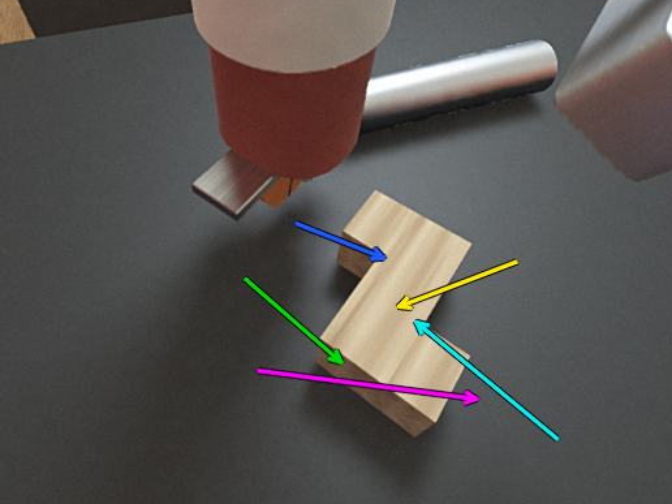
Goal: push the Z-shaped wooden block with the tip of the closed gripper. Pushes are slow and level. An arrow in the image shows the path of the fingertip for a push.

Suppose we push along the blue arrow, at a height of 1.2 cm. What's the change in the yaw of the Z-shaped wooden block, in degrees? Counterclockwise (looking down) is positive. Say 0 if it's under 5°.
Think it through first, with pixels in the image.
The push goes from (296, 223) to (383, 257).
In the image, it goes mostly right.
The center of mass is at (393, 302).
The push's line passes above the center of mass.
Pushing right, above the center of mass, turns it clockwise.
Answer: -16
